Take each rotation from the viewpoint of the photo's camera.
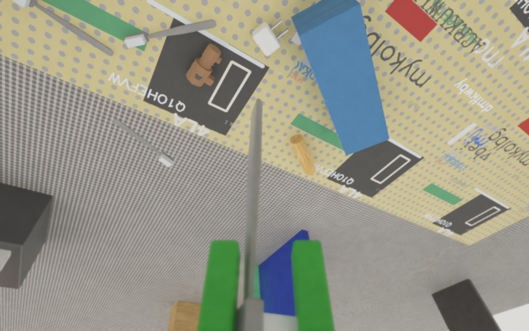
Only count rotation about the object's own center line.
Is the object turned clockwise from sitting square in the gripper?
Yes
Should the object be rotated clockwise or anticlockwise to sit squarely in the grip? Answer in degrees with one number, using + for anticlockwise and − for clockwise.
20
